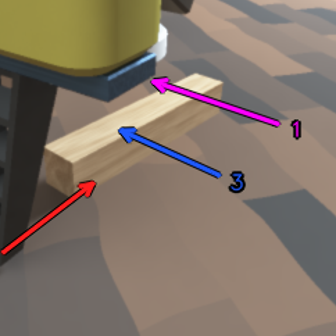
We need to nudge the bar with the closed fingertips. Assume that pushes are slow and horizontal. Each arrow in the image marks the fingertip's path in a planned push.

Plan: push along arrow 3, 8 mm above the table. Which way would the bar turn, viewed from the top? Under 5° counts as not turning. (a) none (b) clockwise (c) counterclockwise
b
